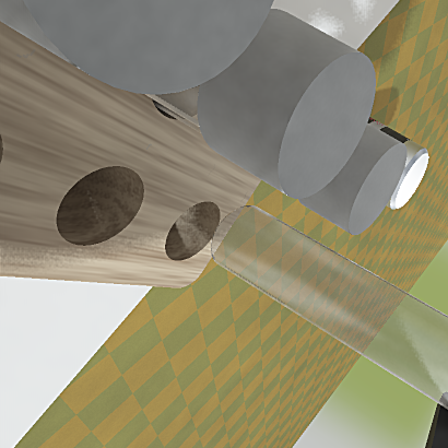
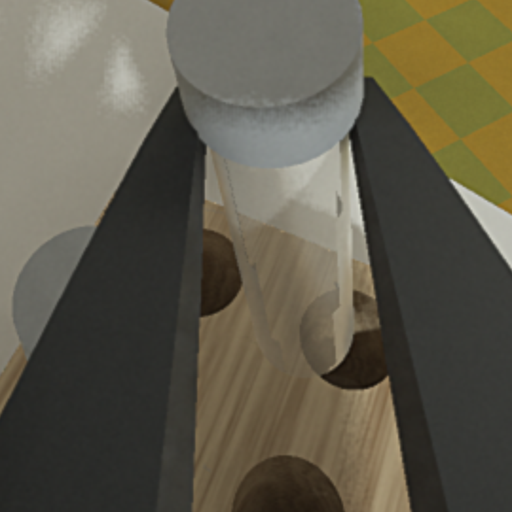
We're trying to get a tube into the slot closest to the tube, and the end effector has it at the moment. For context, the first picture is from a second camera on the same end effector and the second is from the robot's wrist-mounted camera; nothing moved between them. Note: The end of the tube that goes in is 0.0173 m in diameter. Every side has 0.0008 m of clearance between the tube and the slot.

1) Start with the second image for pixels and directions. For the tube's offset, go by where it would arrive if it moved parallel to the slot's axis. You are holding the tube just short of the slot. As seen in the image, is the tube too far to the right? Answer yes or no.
No
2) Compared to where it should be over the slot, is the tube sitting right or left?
left
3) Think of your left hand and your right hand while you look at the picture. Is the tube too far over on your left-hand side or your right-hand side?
It's too far over on the left-hand side.
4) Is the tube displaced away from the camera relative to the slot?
No
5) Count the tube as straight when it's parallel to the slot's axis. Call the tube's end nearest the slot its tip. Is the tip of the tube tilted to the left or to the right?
The tip is tilted to the right.
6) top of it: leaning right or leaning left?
left
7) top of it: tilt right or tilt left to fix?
right
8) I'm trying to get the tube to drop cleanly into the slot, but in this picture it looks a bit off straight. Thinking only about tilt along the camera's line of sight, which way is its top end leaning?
Toward the camera
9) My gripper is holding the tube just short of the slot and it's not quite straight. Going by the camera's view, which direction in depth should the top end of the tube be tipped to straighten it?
Away from the camera
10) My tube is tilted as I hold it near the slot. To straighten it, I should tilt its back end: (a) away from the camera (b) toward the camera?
a
